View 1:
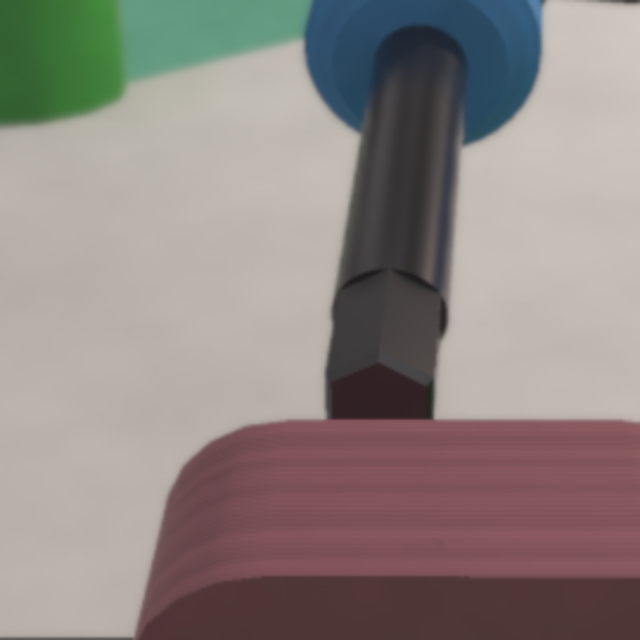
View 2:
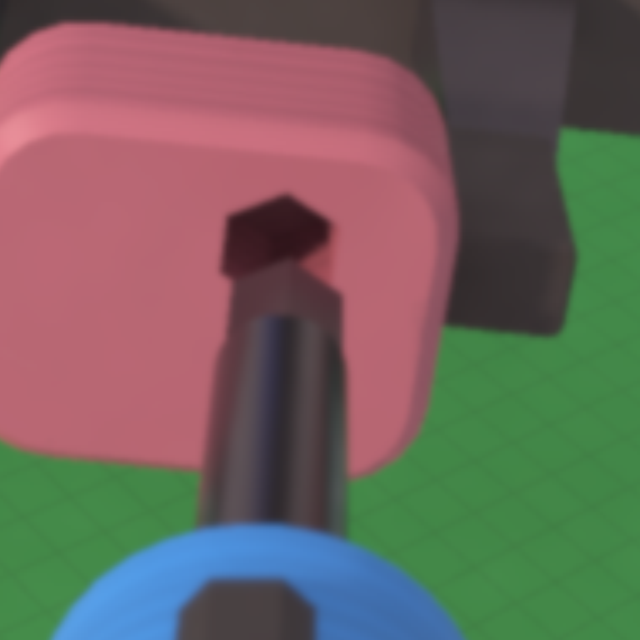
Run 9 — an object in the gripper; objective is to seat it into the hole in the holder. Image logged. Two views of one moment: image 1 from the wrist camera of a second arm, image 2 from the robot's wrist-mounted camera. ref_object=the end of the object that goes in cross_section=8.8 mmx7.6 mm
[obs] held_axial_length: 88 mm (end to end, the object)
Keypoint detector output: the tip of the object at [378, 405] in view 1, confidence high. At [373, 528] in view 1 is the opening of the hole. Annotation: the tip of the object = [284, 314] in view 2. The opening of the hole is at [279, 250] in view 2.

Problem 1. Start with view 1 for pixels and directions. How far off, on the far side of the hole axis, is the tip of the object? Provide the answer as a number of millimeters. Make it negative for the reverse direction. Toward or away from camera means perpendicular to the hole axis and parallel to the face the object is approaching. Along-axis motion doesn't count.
-1.4
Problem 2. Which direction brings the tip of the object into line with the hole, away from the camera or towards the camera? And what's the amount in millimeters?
Away, 1.4 mm
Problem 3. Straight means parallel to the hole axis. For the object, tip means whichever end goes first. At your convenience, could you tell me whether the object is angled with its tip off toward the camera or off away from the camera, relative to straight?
Away
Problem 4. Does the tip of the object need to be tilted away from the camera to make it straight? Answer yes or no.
no
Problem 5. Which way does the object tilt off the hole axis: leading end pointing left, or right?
Left
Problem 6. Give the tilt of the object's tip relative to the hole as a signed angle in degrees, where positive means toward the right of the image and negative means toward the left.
-2.1°
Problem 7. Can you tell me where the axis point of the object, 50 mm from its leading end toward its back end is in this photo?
[421, 54]
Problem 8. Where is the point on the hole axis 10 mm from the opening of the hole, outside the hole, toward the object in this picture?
[379, 436]
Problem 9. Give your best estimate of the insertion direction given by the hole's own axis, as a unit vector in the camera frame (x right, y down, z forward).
[-0.02, 0.46, -0.89]
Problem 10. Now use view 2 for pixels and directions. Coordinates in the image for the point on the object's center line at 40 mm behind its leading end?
[266, 615]
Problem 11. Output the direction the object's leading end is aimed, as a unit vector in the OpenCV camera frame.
[0.08, -0.35, 0.93]
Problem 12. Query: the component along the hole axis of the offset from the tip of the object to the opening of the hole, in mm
11.7 mm
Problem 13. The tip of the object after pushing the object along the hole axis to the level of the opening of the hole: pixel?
[282, 233]
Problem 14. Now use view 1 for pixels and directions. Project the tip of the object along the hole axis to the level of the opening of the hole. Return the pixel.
[372, 510]
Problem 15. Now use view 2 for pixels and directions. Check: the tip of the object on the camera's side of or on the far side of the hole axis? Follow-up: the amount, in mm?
Camera's side, 1.4 mm
